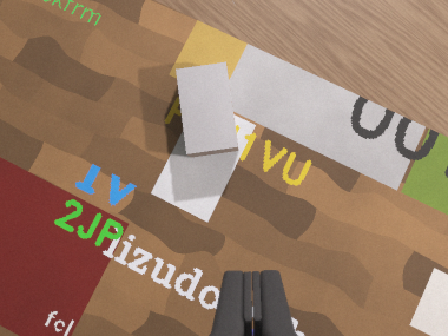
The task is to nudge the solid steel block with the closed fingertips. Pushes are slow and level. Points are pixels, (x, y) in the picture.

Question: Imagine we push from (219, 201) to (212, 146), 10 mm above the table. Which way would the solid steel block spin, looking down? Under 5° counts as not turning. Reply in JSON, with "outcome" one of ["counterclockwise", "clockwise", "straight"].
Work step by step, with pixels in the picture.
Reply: In the picture, it goes mostly up.
The center of mass is at (208, 110).
The push's line passes through the center of mass.
Pushing up, through the center of mass, slides it with almost no turn.
Answer: {"outcome": "straight"}
